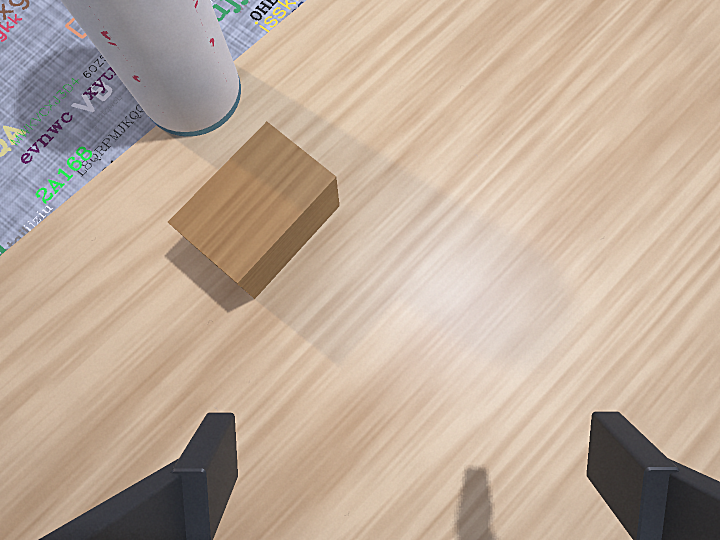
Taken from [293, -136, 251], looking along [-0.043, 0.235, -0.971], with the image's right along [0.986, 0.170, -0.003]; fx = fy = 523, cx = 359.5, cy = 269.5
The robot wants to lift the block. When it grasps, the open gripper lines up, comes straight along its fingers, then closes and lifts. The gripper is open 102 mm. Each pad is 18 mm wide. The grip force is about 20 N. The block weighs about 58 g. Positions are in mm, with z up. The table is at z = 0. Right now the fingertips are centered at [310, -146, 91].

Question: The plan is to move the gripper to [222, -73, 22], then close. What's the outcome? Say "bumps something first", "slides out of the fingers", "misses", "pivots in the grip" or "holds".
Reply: holds

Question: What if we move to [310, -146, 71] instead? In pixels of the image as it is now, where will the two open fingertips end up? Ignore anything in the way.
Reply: [251, 440] and [561, 439]

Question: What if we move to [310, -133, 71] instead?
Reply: [259, 400] and [565, 399]

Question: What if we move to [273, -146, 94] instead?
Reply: [108, 423] and [461, 422]

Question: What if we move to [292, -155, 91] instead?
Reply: [167, 464] and [521, 463]
